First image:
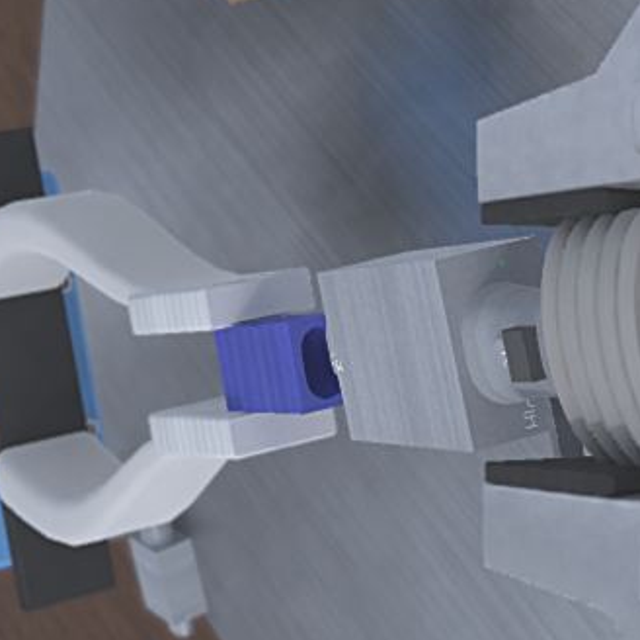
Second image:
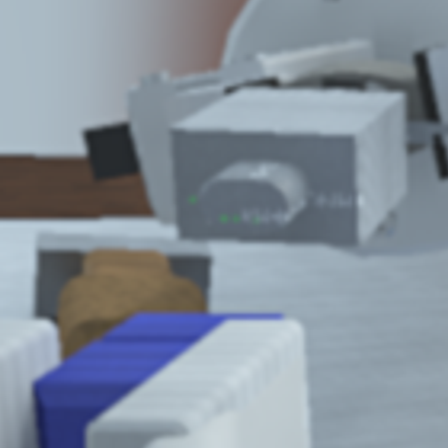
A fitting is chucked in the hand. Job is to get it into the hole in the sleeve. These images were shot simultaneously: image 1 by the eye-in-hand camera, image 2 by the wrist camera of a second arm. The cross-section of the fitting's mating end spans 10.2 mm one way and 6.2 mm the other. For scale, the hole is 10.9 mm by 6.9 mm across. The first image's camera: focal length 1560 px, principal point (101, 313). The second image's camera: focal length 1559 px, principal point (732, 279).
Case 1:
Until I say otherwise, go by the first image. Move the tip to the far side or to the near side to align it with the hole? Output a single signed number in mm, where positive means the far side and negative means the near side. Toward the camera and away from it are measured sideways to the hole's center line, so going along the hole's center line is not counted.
11.5
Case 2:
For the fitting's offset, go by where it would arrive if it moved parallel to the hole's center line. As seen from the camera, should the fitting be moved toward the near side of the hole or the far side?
far
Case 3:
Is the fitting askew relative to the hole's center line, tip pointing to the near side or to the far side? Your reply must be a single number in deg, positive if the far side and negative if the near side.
4.2
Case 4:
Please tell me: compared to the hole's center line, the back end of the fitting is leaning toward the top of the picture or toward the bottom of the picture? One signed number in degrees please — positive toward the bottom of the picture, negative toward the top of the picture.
0.7
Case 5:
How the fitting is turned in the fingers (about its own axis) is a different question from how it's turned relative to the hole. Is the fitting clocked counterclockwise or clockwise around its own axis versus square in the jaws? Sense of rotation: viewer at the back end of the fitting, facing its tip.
Counterclockwise
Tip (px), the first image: (348, 345)
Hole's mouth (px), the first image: (323, 362)
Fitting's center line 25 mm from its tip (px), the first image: (451, 343)
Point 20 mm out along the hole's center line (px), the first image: (400, 360)
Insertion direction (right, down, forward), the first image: [-0.40, 0.04, 0.92]
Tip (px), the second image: (244, 205)
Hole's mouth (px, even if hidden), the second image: (215, 361)
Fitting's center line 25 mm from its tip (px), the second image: (303, 157)
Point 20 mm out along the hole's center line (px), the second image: (274, 312)
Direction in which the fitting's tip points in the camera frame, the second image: [0.00, 0.29, -0.96]
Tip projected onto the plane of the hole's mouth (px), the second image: (163, 249)
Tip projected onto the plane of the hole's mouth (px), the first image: (254, 348)
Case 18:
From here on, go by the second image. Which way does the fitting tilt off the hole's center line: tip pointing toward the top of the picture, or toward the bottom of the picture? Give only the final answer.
Down
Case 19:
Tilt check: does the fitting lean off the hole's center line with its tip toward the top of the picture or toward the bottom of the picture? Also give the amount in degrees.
Down, 4.2 degrees
